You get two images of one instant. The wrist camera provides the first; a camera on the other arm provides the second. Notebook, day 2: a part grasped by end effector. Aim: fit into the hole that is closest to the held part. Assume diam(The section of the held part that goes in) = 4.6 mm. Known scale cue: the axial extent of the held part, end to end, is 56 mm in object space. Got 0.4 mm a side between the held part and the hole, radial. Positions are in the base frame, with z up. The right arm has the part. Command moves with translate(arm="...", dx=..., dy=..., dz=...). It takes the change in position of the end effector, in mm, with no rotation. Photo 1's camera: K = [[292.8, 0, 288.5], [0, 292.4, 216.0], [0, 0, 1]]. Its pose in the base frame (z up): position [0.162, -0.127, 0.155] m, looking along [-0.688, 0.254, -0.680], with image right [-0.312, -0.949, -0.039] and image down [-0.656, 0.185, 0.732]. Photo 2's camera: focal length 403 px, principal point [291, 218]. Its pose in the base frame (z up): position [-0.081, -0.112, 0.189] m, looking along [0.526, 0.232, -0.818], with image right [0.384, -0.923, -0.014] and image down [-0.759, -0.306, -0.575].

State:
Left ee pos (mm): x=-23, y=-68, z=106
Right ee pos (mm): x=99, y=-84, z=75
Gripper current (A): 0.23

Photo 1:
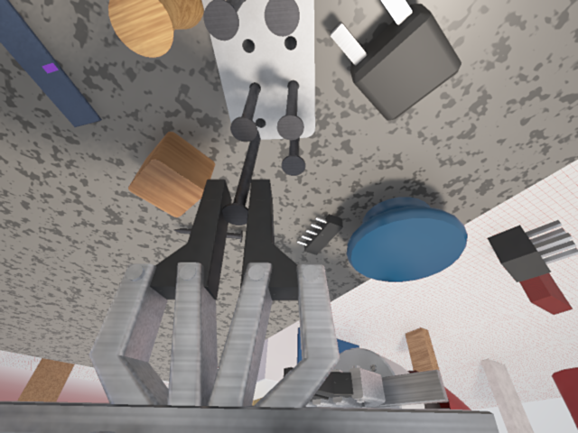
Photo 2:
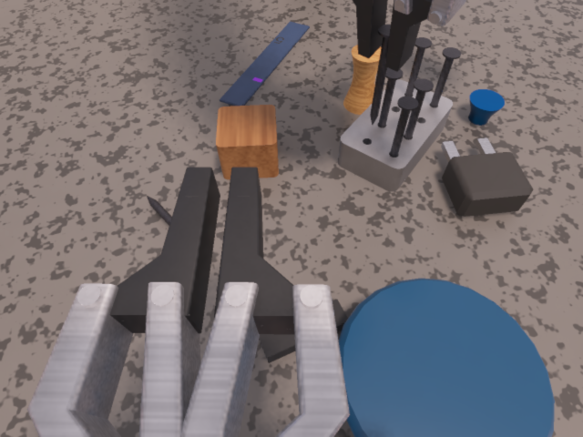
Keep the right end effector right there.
translate(arm="right", dx=0, dy=0, dz=0)
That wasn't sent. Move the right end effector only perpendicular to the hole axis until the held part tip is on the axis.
translate(arm="right", dx=-2, dy=1, dz=0)
